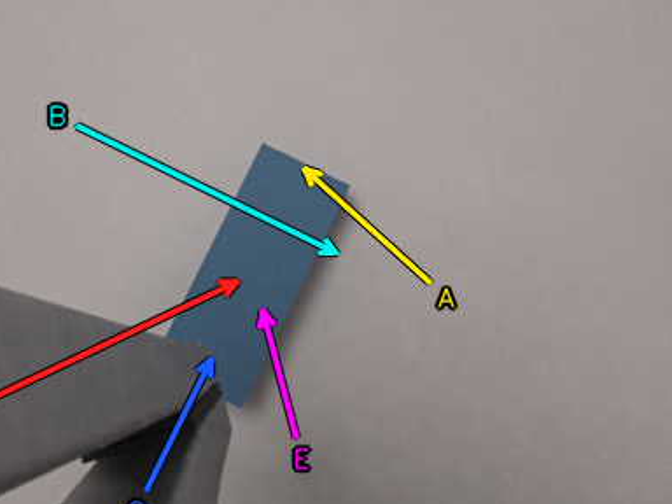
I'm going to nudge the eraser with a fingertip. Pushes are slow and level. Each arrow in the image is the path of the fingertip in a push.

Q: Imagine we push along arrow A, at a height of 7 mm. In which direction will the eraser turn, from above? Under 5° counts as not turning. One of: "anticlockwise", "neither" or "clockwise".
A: anticlockwise
